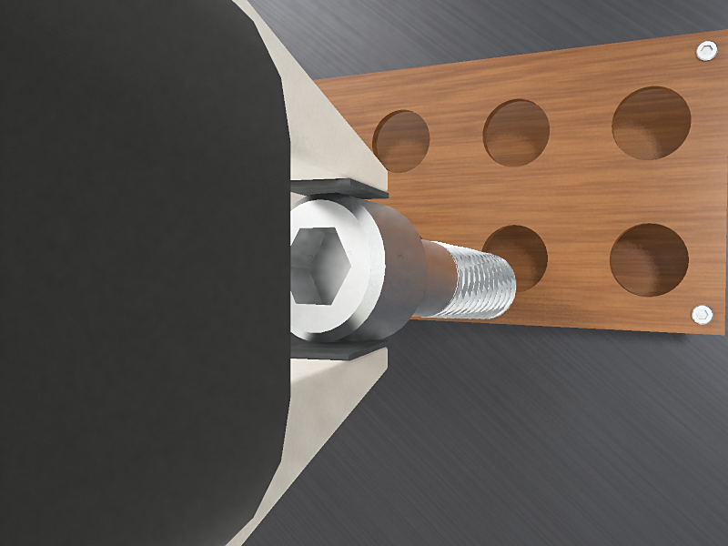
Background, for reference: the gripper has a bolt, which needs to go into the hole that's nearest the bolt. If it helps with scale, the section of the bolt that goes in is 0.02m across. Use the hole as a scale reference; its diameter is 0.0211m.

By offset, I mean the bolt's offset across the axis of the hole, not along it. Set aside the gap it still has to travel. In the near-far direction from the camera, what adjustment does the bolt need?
Move it nearer the camera.
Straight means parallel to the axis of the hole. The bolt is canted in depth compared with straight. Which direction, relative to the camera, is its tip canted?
Toward the camera
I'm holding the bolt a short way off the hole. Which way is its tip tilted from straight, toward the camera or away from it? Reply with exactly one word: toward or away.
toward
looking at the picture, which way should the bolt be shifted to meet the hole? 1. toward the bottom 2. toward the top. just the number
2
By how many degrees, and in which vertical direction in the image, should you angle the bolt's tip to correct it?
4° up
